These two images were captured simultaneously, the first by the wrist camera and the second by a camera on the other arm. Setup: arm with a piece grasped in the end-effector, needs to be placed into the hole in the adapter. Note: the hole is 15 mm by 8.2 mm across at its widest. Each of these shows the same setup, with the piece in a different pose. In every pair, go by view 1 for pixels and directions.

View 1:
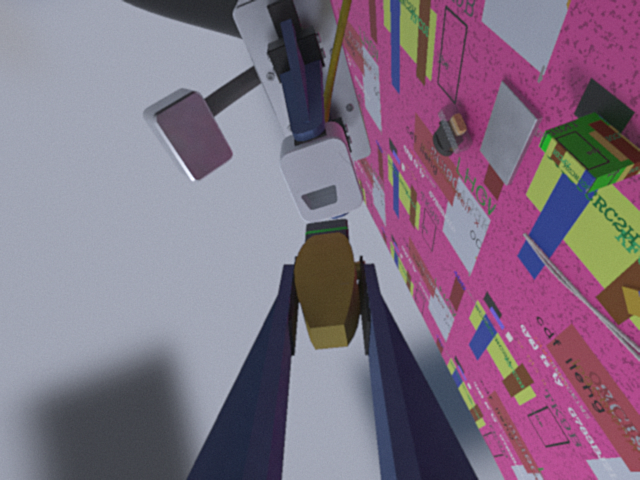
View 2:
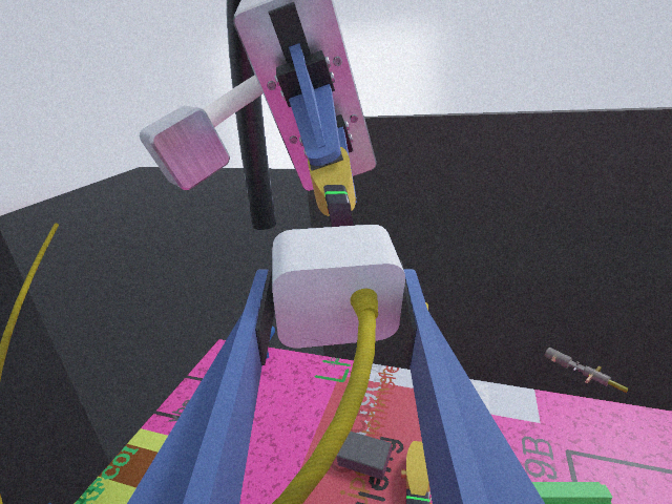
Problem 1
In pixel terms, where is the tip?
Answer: [328, 229]

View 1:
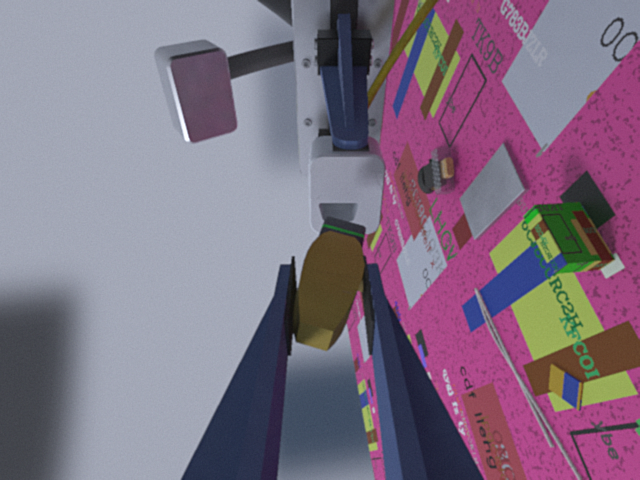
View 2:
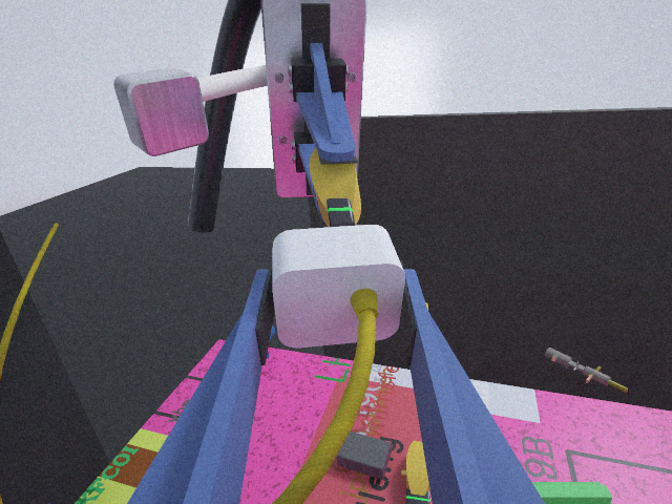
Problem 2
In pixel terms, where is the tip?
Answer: [343, 229]

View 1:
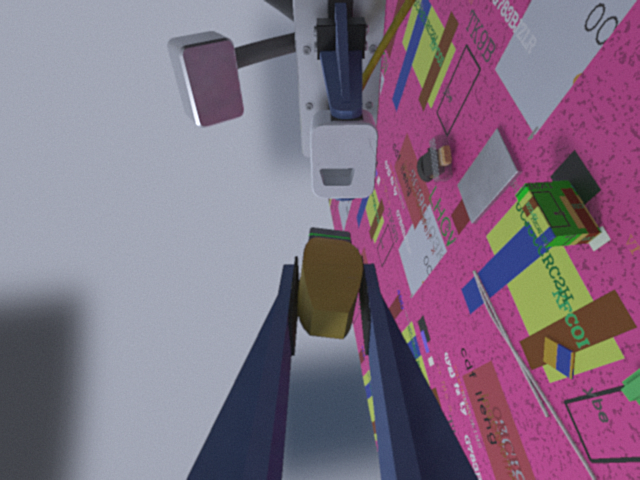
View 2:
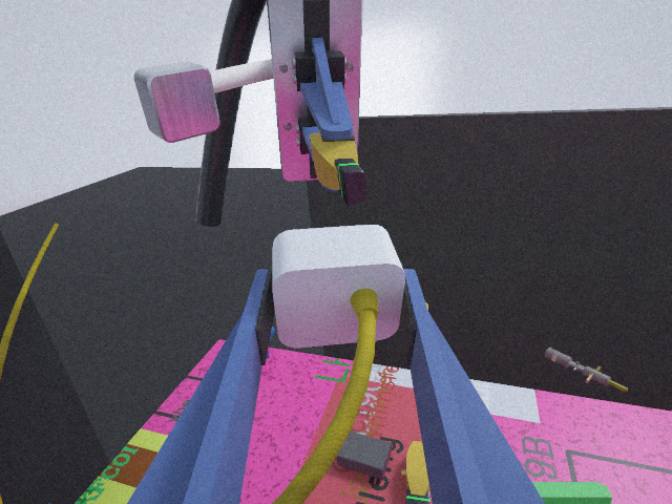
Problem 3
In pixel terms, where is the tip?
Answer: [328, 238]

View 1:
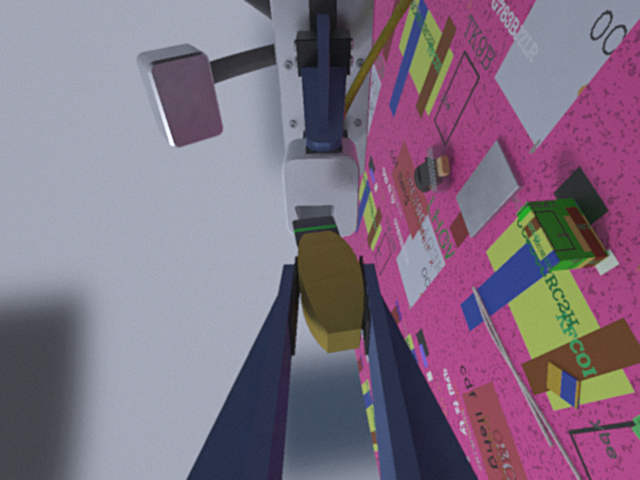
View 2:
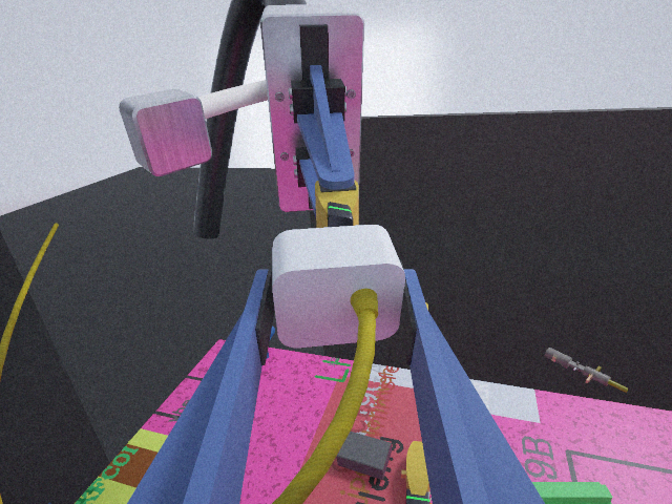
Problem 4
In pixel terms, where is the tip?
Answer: [313, 226]
